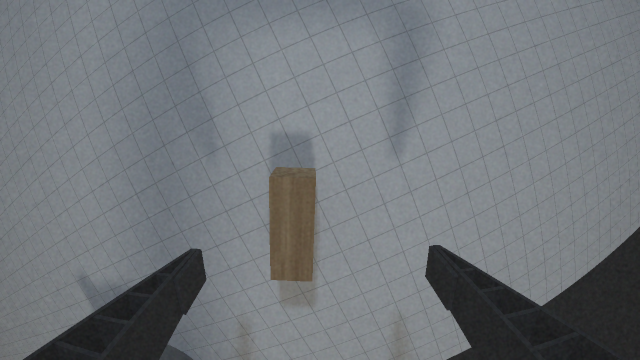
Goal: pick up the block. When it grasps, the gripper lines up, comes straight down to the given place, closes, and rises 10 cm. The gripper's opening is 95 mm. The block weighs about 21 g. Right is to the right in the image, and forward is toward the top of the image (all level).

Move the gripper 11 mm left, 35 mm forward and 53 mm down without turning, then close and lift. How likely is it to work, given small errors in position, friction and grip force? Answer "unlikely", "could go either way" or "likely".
could go either way

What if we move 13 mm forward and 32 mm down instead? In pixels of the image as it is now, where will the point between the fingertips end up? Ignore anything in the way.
[315, 211]

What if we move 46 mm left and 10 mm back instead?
[211, 283]
